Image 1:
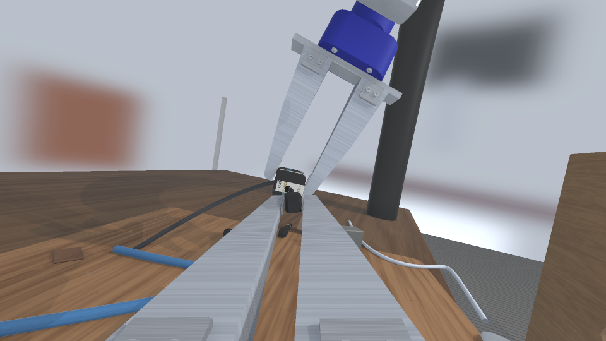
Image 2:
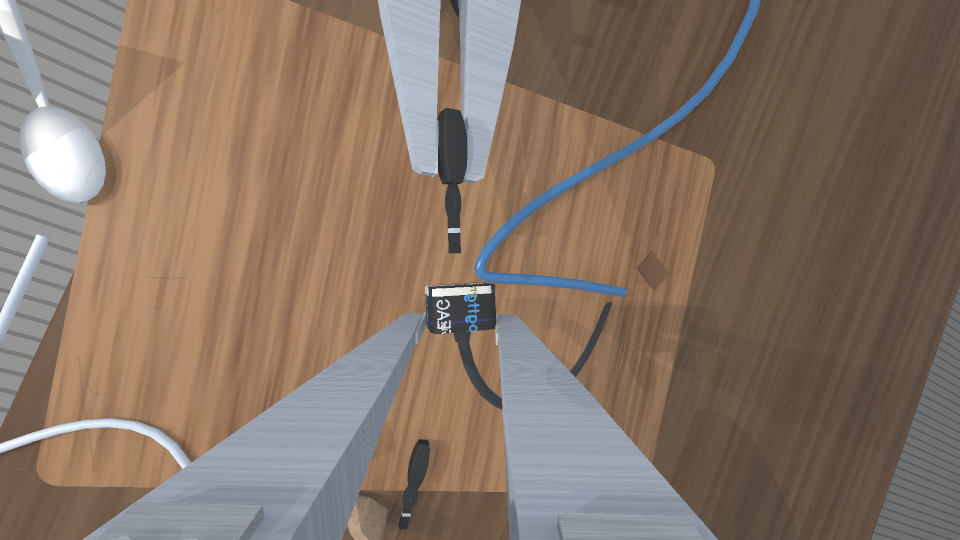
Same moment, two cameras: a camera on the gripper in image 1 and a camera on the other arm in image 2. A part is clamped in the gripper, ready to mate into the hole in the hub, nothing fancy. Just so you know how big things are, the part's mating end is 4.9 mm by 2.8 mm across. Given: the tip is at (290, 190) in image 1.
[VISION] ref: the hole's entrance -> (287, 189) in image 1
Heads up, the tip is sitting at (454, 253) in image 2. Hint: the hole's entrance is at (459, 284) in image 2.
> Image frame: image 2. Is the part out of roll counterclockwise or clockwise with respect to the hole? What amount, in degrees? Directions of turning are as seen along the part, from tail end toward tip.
Can't tell exactly from this view: somewhere between 7 degrees counterclockwise and 43 degrees counterclockwise. I'd look again from closer, or from another side.
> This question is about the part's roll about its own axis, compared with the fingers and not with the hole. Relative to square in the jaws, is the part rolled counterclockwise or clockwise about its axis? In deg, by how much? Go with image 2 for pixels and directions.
Unclear from this view: somewhere between 8 degrees clockwise and 28 degrees counterclockwise. I'd look again from closer, or from another side.
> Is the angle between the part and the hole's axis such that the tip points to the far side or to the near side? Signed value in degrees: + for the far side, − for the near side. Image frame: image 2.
4
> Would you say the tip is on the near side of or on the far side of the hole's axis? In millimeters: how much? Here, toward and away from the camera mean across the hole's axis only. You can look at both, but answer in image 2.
2 mm to the near side
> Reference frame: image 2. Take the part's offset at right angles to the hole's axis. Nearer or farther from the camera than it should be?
nearer
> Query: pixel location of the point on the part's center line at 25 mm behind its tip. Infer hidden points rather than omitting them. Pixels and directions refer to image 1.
(291, 197)
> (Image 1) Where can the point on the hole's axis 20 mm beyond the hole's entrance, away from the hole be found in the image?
(287, 195)
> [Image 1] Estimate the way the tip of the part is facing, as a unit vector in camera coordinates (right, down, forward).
[-0.09, -0.08, 0.99]
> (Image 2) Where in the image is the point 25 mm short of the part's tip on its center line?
(452, 186)
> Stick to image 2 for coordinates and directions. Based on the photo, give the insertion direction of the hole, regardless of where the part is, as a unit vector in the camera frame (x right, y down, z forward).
[0.04, 1.00, 0.01]
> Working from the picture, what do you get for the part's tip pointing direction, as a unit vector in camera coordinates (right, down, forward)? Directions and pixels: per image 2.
[0.03, 1.00, 0.09]
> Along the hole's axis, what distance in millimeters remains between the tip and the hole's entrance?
12 mm
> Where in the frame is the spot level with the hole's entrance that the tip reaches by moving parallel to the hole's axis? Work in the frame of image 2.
(456, 284)
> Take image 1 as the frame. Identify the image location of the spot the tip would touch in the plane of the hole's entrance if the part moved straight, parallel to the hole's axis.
(289, 186)
